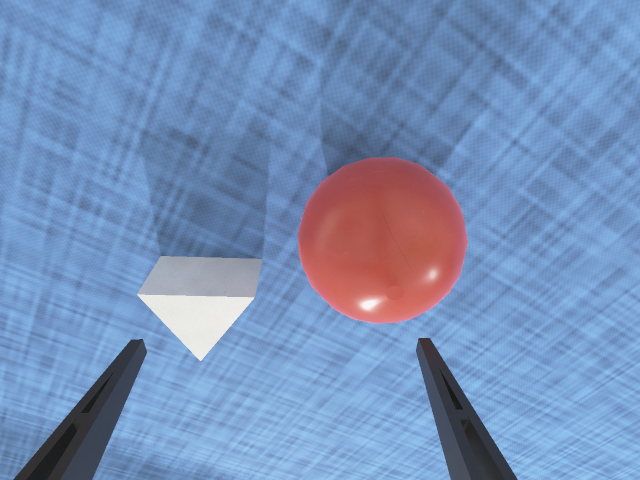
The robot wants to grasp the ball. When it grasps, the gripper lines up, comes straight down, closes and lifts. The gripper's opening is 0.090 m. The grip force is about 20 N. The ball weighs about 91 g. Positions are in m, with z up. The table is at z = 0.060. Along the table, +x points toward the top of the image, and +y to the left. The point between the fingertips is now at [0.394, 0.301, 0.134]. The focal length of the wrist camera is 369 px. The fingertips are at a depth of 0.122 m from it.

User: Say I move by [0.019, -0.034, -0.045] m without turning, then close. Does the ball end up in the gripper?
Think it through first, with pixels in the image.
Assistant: Open fingertips: [259, 227] and [478, 228]
Their height above the table: 0.029 m
Way in: clear.
The fingers overlap it by 0.037 m from their tips.
Width at the pads: 0.065 m
Once gripped, the pads press on it head-on.
Weight: about 91 g
Center of mass: [379, 240], 0.004 m horizontally from the middle of where it's gripped
The pads can hold that.
Answer: Yes.

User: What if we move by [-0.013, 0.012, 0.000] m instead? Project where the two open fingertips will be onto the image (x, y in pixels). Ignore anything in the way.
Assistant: [119, 372] and [377, 371]
